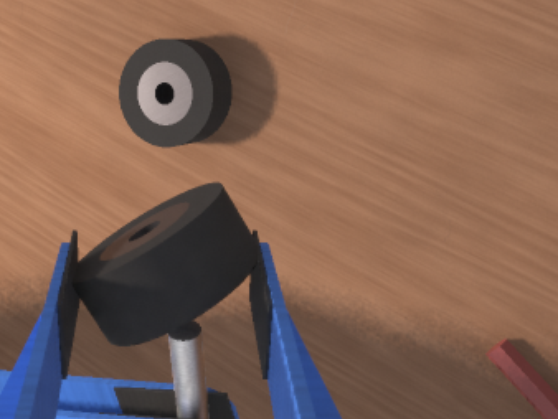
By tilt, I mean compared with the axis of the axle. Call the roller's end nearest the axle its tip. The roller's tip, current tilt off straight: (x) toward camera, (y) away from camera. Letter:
x

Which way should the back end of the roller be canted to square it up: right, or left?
It should be canted right.

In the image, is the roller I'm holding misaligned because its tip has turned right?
Yes

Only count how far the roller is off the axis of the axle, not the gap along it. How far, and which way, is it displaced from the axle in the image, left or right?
1 mm right
